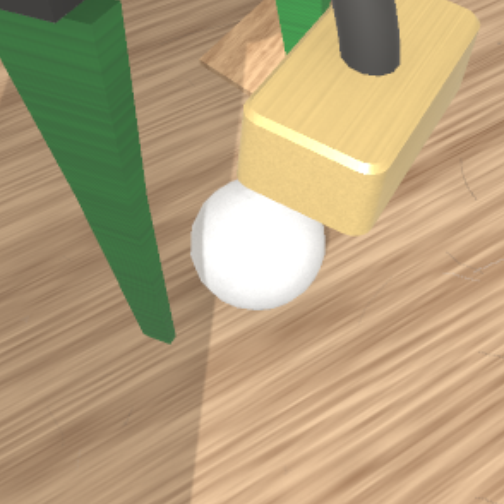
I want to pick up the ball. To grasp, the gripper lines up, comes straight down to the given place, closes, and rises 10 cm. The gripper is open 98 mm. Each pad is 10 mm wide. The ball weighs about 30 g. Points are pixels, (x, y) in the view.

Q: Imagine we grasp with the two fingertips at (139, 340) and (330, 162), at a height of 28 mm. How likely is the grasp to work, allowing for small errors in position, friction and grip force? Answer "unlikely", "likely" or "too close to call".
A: likely
